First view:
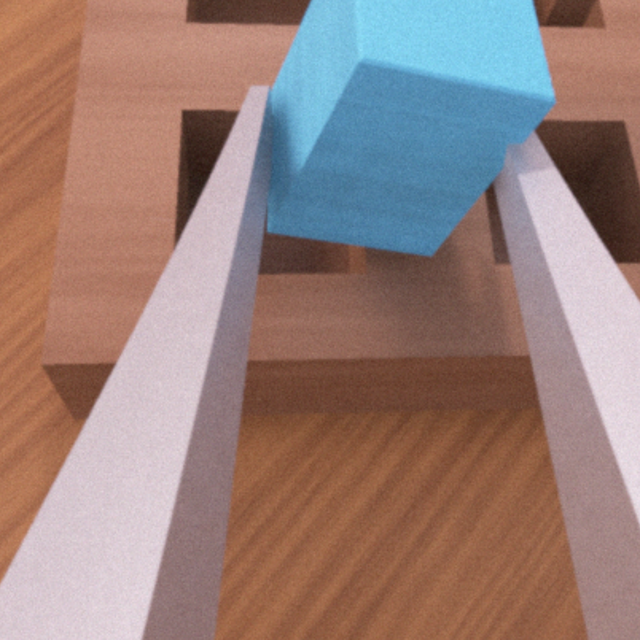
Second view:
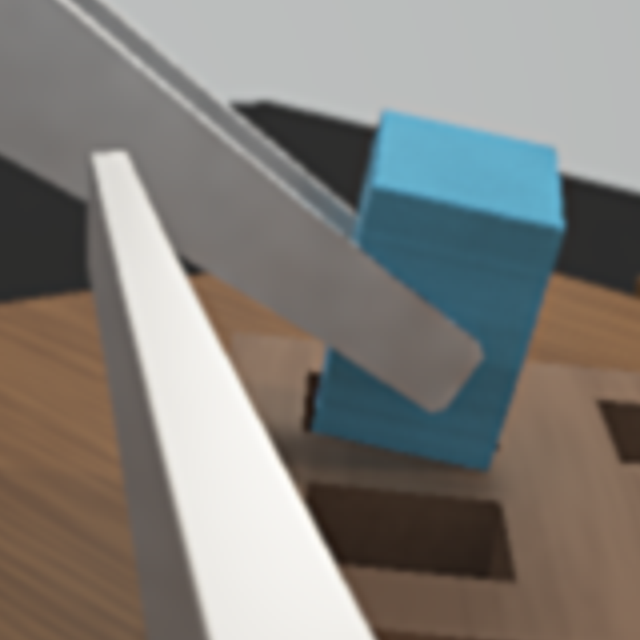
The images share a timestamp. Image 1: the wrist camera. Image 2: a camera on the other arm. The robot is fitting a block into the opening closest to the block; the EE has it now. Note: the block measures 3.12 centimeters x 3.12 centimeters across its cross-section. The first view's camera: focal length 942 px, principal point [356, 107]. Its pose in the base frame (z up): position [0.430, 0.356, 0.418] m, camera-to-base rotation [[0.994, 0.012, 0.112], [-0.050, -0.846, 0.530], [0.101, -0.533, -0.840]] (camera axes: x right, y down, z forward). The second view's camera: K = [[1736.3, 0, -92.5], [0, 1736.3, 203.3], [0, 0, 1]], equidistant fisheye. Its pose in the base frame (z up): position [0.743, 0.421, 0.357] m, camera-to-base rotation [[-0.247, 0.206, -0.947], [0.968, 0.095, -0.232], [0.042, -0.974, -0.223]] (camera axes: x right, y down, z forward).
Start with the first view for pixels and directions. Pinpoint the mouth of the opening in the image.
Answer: [270, 188]
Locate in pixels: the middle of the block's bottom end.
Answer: [347, 174]
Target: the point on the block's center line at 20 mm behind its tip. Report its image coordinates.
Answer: [385, 111]
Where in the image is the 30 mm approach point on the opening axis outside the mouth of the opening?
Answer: [275, 105]
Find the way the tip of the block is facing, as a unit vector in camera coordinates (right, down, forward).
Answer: [-0.34, 0.60, 0.72]
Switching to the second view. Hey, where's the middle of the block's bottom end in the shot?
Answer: [404, 404]
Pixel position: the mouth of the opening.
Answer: [399, 408]
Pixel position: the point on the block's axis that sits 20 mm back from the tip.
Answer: [431, 308]
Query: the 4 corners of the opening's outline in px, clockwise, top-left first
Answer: [307, 370], [486, 388], [500, 451], [301, 430]
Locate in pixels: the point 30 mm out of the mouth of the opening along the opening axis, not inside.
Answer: [418, 251]
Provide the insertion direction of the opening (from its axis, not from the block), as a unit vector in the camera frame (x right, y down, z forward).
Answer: [-0.04, 0.97, 0.22]
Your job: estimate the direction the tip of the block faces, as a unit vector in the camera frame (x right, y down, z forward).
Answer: [-0.09, 0.87, 0.48]
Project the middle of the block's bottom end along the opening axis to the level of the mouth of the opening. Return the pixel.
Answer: [400, 434]
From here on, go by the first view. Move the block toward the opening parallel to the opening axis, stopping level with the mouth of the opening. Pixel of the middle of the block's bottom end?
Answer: [344, 188]
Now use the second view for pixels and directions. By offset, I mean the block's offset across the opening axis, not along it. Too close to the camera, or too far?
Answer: Too close.
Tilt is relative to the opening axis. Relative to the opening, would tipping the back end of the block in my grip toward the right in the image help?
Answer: No
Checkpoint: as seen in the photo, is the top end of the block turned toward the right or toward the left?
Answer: right
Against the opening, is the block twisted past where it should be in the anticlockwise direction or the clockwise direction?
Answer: clockwise
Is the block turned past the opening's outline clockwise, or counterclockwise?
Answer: clockwise
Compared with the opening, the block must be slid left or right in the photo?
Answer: Left
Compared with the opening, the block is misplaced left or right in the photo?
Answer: Right
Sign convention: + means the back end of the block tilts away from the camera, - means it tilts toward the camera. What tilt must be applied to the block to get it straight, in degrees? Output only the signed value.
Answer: +14
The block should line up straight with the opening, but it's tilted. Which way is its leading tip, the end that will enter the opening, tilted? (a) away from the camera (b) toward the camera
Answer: a
